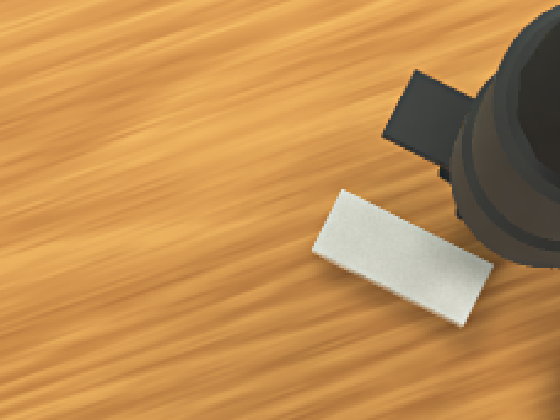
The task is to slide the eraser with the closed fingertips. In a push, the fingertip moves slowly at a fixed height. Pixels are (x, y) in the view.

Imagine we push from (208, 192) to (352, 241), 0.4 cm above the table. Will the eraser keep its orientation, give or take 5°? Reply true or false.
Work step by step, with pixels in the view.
In the view, it goes mostly right.
The center of mass is at (402, 258).
The push's line passes through the center of mass.
Pushing right, through the center of mass, slides it with almost no turn.
Answer: true
